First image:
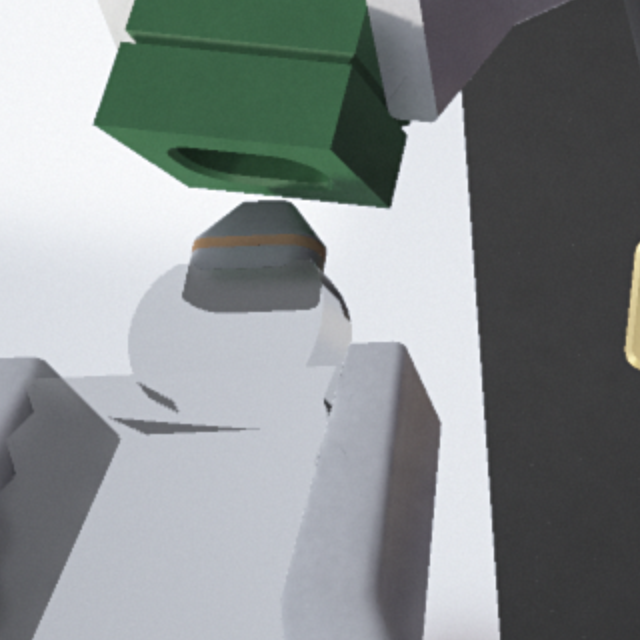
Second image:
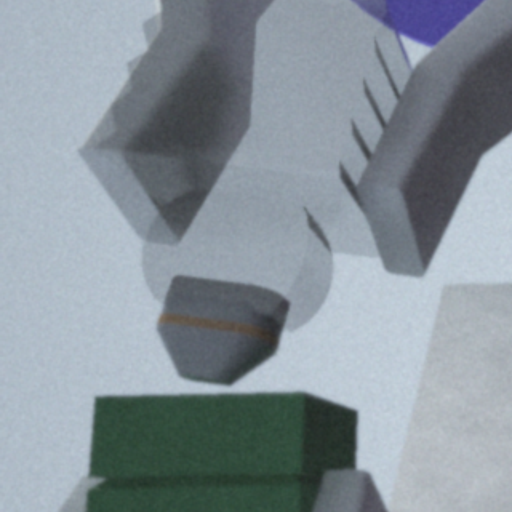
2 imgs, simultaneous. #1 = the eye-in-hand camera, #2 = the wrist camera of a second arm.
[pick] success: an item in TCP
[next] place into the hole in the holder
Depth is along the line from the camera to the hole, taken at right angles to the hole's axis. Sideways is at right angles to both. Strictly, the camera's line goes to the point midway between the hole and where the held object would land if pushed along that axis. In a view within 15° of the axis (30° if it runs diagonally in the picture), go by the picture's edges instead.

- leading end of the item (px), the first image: (269, 206)
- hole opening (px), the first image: (253, 170)
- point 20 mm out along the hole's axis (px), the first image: (197, 369)
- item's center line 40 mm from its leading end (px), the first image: (193, 615)
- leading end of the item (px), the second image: (204, 380)
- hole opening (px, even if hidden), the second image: (238, 403)
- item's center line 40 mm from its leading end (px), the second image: (300, 74)
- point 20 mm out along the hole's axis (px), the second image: (247, 238)
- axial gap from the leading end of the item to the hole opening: 0.0018 m
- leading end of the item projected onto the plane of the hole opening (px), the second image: (203, 396)
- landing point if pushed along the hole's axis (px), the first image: (273, 190)

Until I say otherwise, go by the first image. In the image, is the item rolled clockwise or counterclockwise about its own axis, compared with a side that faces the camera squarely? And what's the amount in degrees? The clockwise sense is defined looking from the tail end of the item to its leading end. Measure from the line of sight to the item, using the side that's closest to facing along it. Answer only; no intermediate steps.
counterclockwise, 28 degrees

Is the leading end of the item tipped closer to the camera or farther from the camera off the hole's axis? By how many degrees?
farther, 12 degrees

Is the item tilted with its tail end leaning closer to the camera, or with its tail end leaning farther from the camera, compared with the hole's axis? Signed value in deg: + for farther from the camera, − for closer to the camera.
-12

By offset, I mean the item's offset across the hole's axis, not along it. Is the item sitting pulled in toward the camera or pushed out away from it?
Pushed out away from the camera, 5.3 mm.

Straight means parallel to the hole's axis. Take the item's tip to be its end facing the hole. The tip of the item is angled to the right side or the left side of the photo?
It is angled to the left side.

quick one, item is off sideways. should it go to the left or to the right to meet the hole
to the left

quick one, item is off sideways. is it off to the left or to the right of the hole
to the right

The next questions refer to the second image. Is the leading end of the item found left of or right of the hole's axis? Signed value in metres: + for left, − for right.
+0.0034

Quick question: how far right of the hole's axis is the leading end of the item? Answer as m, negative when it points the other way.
-0.0034
